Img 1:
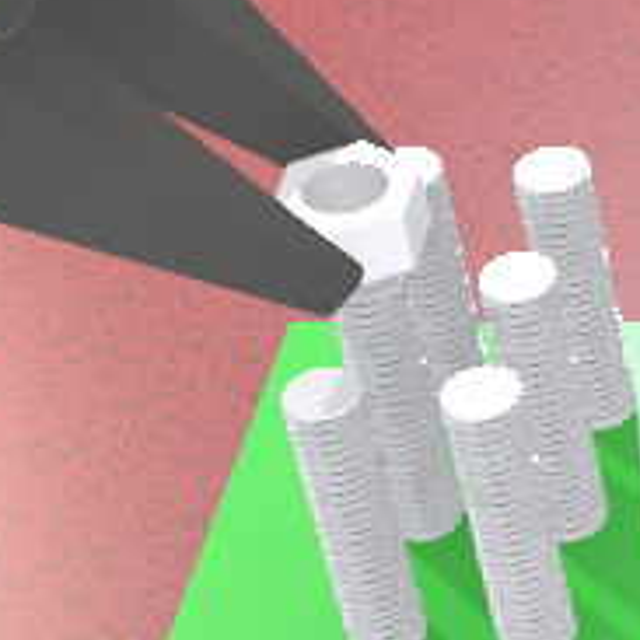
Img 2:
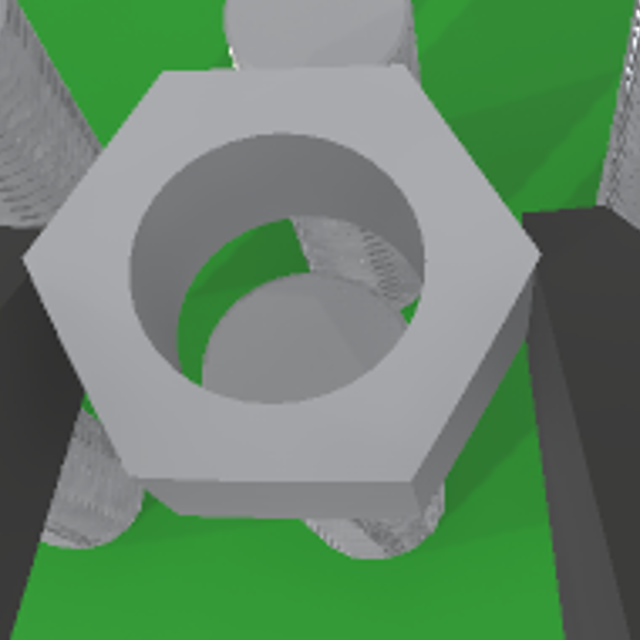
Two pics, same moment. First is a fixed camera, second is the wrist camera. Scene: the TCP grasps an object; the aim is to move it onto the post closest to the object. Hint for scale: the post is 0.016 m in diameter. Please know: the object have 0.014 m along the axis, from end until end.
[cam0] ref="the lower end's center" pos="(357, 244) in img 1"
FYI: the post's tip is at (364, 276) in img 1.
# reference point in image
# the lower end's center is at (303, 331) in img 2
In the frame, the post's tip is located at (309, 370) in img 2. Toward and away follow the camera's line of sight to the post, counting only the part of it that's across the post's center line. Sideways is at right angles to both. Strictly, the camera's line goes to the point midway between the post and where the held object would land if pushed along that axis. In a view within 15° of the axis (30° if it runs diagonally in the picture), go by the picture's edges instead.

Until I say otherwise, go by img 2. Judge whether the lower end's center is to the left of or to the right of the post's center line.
Right
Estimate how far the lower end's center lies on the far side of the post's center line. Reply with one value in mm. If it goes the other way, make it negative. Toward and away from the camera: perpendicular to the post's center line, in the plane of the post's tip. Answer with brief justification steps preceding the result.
Img 2: lower end at (303, 331), post at (309, 370)
Img 1: lower end at (357, 244), post at (364, 276)
Let g be the gap along the axis, d the offset away from img 2's camera, and s the offset to the right in img 2
s ≈ 0.8 mm
In img 2 it looks 2.5 mm out along the axis: 0.27 g + 0.96 d - 0.02 s = 2.5
In img 1 it looks 6.2 mm out along the axis: 0.8 g + 0.03 d - 0.6 s = 6.2
Solving: g = 8.3 mm, d = 0.3 mm
=> 0.3
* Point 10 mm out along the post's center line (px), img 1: (353, 235)
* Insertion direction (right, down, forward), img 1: [0.06, 0.76, 0.65]
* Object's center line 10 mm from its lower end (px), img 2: (283, 283)
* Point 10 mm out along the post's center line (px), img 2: (291, 334)
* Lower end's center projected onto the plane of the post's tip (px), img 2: (318, 361)
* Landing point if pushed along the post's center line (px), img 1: (366, 278)
